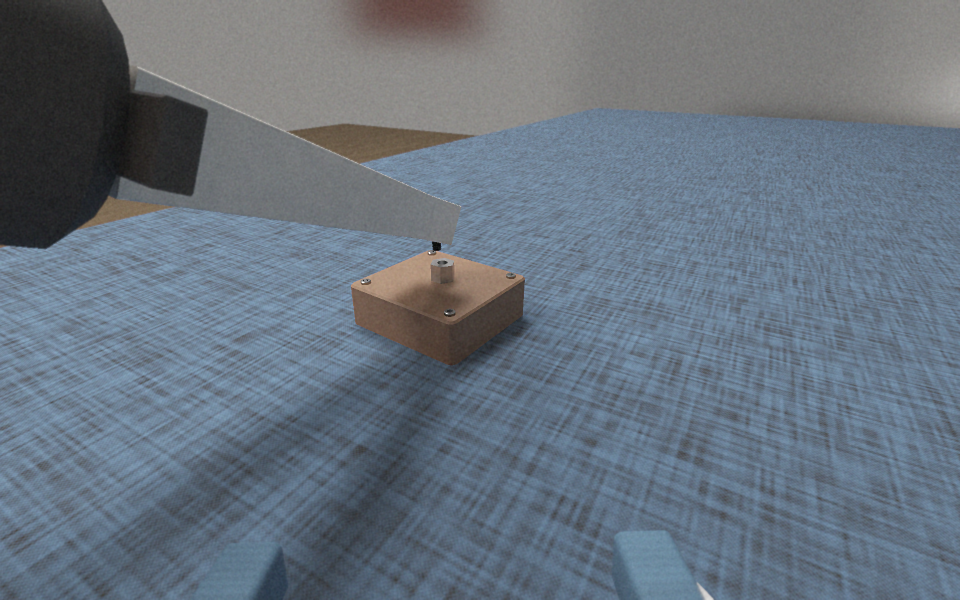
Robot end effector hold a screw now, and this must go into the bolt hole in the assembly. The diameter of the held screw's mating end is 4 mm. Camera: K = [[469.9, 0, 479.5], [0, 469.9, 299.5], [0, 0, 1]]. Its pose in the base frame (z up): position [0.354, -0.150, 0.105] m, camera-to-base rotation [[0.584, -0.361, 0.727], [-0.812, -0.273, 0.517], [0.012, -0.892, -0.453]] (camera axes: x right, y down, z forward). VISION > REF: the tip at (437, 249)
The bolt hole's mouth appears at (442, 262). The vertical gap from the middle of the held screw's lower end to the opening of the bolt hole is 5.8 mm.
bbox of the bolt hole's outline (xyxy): [437, 260, 447, 264]
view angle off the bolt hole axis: 68 deg
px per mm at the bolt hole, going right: 2.3
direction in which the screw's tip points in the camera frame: [0.06, 0.90, 0.44]
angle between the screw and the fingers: 65 deg
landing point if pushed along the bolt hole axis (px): (437, 262)

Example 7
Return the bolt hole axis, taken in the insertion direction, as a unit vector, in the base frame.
[0.00, 0.00, -1.00]

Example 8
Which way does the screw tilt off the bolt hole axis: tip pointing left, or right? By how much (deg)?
Unclear from this view: somewhere between 2 deg left and 26 deg right. I'd look again from closer, or from another side.

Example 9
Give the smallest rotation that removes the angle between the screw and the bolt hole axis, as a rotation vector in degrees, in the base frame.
[4, 2, 0]

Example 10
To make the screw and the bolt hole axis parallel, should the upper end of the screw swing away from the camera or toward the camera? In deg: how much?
Unclear from this view: probably between 14 deg toward and 14 deg away. A closer look or another angle would help.

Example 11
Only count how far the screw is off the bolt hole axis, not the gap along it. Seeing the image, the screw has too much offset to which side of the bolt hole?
The left

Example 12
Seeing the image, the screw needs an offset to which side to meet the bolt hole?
The right

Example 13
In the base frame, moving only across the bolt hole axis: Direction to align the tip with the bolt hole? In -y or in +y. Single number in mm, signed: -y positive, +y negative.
2.0
